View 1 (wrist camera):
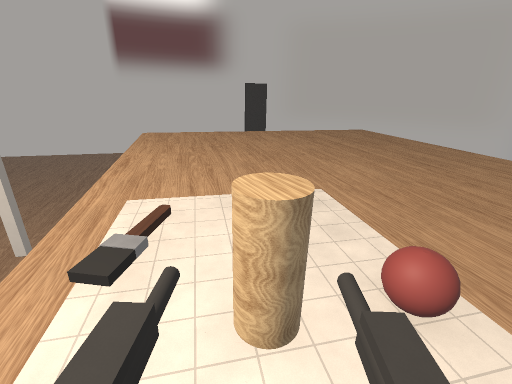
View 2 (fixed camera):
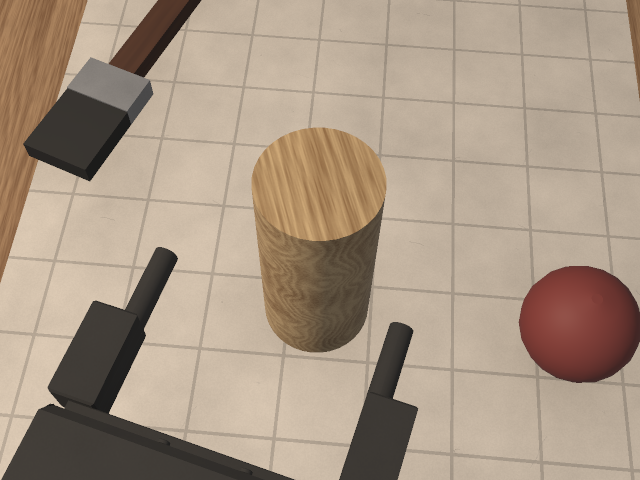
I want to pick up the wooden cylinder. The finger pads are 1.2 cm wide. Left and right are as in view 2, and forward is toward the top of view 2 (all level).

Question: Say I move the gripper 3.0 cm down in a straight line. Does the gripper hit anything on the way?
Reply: No
